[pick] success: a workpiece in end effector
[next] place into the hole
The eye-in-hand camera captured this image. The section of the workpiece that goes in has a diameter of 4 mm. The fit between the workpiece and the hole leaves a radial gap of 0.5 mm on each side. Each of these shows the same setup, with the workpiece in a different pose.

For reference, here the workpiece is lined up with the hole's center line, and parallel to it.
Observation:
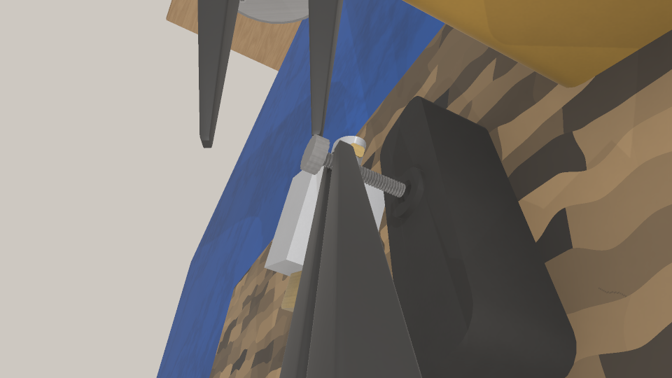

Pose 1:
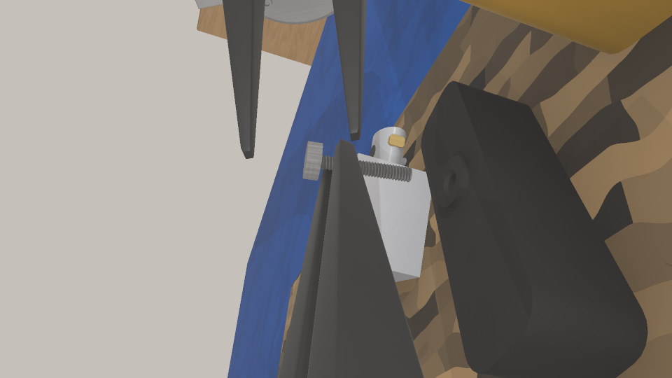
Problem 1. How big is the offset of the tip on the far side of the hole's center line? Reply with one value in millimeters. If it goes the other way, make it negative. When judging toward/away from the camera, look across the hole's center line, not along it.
1
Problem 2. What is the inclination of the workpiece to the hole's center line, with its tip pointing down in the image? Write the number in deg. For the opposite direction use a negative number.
-7
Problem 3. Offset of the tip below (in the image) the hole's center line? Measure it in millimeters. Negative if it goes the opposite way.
1
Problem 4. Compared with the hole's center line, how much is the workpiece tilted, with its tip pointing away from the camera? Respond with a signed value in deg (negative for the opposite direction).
-4
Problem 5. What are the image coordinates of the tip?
(410, 174)
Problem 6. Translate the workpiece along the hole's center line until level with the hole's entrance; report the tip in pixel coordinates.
(446, 185)
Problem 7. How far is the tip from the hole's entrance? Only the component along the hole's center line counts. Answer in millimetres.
10 mm

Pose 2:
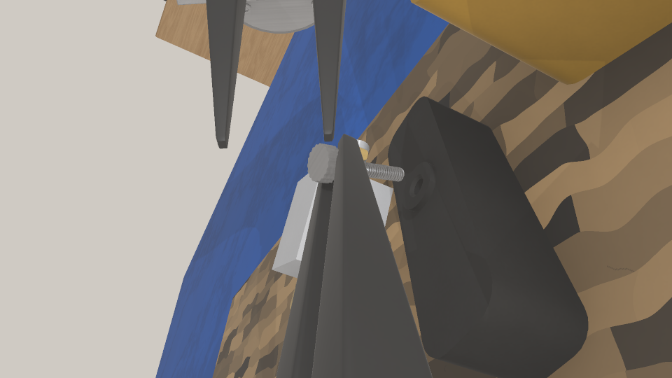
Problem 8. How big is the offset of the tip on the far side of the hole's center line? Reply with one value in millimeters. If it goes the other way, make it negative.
2
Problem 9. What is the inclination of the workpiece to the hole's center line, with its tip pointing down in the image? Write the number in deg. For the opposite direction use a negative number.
-11
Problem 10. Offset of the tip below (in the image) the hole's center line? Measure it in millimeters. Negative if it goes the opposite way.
-1
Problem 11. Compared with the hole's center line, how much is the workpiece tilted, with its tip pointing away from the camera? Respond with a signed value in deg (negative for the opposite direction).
20
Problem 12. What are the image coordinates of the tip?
(399, 174)
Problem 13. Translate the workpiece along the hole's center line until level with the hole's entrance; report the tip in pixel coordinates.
(415, 181)
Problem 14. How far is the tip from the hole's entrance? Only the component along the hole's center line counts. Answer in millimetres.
5 mm

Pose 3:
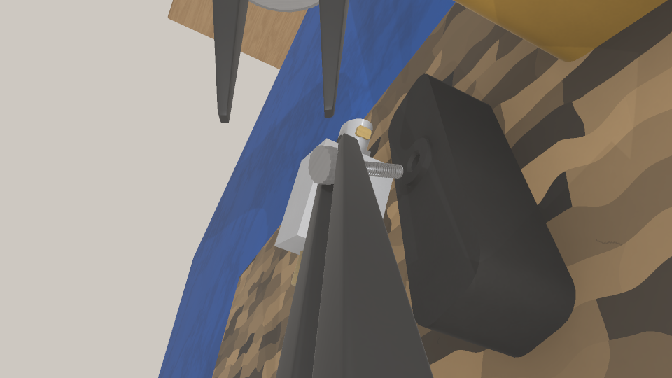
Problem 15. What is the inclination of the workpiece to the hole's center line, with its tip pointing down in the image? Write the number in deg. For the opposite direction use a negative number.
-13
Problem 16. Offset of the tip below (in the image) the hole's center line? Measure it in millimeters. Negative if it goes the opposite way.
4
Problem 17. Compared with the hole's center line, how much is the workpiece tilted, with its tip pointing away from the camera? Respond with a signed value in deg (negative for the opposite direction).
24
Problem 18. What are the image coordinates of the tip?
(399, 171)
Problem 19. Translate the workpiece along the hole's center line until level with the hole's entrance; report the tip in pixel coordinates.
(407, 175)
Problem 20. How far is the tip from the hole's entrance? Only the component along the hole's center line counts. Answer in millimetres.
3 mm

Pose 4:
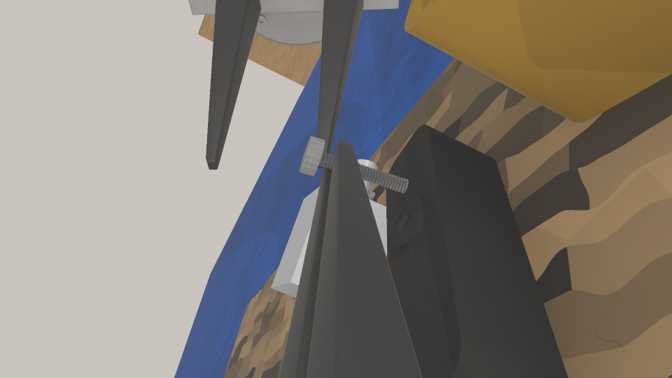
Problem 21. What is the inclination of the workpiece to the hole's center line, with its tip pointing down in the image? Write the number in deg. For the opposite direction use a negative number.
-7
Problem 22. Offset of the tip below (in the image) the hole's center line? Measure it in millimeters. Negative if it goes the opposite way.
-9
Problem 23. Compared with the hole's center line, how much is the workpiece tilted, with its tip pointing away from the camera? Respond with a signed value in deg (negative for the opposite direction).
-4
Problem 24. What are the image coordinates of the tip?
(405, 186)
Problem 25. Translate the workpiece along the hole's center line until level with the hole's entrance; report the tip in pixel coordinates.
(418, 192)
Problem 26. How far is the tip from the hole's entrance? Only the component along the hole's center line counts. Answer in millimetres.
4 mm

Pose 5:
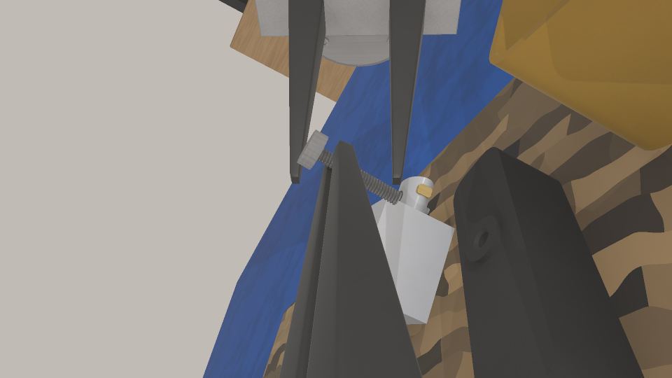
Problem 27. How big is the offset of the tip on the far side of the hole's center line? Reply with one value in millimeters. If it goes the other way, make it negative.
-6
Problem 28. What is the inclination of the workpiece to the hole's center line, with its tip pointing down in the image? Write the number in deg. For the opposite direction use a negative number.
4
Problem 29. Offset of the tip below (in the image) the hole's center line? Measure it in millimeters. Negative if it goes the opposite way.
0
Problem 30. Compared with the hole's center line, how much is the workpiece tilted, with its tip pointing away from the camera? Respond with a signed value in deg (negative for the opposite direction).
-2
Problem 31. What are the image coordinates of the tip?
(397, 198)
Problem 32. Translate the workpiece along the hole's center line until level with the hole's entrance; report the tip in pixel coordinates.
(490, 244)
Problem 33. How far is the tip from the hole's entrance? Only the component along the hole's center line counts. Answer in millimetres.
29 mm

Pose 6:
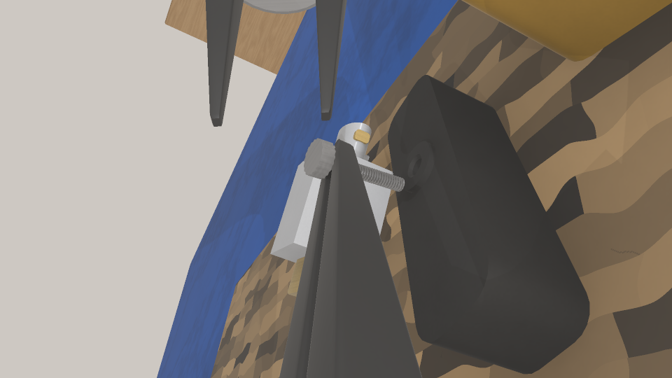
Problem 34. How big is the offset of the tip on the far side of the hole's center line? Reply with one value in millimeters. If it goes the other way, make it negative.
2
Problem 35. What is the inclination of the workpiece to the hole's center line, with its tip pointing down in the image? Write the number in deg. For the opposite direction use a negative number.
-4
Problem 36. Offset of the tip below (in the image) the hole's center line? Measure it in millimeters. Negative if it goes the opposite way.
6
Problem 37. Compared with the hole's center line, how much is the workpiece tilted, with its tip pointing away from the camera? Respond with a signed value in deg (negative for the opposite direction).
12
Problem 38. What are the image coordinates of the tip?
(400, 184)
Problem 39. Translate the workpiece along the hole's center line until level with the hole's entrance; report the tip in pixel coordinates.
(402, 185)
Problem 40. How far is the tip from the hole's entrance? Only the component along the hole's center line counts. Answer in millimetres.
1 mm

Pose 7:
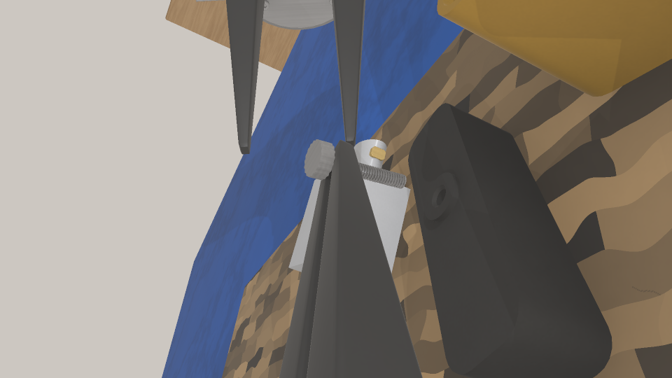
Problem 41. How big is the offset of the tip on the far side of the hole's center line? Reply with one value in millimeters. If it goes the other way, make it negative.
0
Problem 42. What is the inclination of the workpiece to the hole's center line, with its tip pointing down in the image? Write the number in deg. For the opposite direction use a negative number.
-7
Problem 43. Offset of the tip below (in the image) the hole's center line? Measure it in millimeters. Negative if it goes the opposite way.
0
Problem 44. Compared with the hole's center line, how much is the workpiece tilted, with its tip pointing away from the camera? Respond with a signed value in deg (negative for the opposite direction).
11
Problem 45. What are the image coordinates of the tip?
(402, 181)
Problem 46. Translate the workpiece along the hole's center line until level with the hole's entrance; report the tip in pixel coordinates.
(438, 196)
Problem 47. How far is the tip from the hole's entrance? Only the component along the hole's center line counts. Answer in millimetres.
12 mm
